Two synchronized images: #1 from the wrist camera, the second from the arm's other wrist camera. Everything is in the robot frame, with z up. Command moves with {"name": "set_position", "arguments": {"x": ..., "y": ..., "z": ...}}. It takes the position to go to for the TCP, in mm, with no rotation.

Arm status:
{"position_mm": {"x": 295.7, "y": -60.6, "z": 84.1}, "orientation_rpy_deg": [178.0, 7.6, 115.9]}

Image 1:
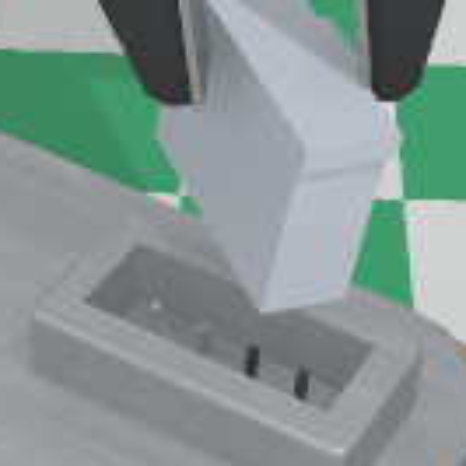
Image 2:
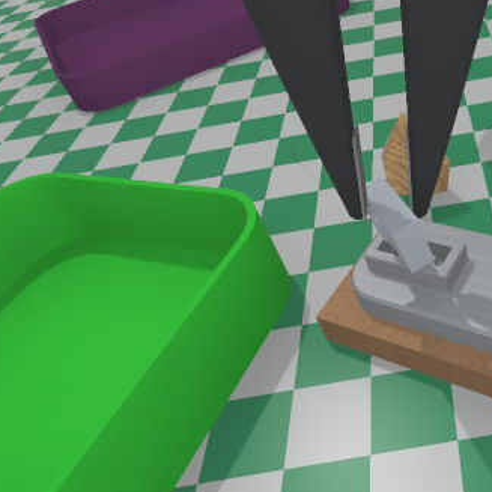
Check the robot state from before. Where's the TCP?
{"x": 295.7, "y": -60.6, "z": 84.1}
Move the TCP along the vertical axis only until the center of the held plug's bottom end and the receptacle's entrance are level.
{"name": "set_position", "arguments": {"x": 295.7, "y": -60.6, "z": 77.7}}
